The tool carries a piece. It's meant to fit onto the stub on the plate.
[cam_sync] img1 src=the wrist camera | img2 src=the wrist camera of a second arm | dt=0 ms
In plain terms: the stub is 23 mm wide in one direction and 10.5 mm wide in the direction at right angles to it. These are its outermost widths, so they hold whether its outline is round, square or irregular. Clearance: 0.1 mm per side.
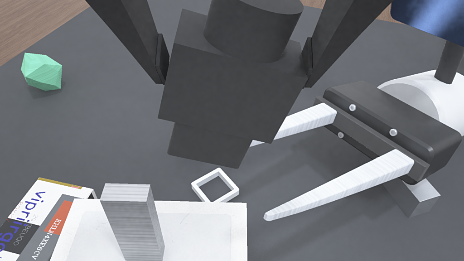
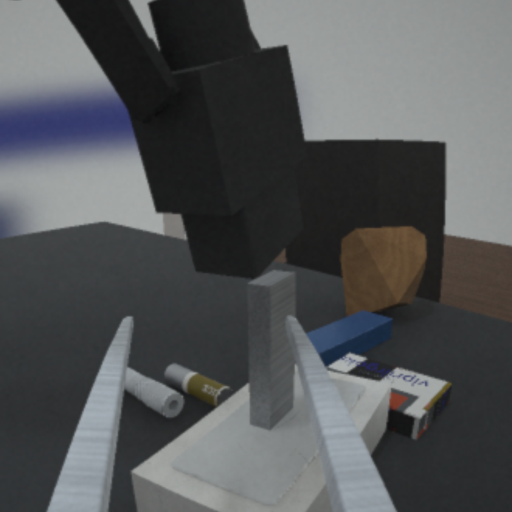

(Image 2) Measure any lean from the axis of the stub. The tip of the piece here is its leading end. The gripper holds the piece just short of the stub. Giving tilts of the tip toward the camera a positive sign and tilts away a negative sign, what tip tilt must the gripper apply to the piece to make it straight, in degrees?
+14°

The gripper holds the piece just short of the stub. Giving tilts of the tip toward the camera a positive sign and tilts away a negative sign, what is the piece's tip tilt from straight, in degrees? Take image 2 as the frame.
-14°

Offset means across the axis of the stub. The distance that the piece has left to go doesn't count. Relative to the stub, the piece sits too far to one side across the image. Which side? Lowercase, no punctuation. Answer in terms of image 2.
left

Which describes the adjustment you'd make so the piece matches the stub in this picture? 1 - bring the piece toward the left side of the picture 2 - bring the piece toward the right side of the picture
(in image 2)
2

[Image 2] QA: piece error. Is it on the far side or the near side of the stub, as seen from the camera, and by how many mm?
Near side, 41.7 mm

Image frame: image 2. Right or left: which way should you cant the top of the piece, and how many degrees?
Right, 8 degrees

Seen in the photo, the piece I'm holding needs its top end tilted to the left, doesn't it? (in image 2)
No
